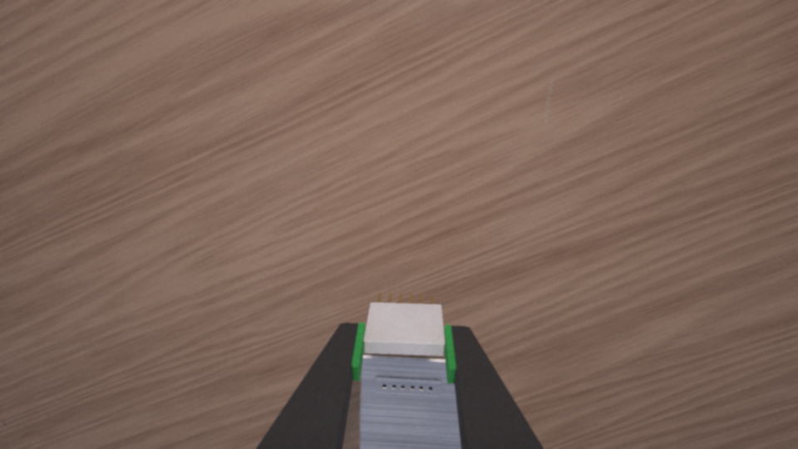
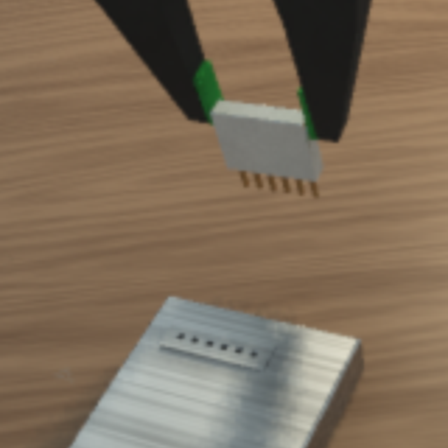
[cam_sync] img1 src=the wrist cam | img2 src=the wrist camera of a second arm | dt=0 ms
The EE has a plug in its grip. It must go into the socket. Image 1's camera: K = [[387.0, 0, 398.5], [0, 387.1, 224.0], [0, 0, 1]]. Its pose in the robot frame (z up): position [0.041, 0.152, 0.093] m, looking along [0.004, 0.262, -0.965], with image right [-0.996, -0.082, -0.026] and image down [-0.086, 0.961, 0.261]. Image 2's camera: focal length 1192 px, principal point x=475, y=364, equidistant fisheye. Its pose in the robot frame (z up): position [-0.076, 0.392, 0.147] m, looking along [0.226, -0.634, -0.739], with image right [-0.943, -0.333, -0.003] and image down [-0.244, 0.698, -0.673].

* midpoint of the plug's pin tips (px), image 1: x=406, y=295
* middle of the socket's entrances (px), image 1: x=407, y=387
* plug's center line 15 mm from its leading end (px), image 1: x=405, y=324
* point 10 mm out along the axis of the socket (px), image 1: x=407, y=406
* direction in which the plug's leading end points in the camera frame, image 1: [0.04, -0.41, 0.91]
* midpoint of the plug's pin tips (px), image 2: x=281, y=190
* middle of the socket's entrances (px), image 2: x=216, y=344
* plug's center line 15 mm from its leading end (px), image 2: x=268, y=145
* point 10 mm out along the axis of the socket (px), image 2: x=208, y=311
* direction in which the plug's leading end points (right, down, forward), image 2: [0.06, 0.56, 0.83]
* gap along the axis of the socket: 0.0081 m
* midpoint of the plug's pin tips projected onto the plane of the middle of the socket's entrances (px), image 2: x=284, y=217
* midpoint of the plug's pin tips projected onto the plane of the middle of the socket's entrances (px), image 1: x=406, y=285

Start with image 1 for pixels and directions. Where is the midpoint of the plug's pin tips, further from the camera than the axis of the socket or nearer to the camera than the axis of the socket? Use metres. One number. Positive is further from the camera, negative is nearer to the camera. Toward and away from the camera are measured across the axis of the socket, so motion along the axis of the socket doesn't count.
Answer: -0.0421

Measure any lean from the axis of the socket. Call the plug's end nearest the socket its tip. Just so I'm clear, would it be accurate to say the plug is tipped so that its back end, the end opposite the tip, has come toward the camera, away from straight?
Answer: No

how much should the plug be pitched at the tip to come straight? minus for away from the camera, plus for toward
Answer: -8.8°
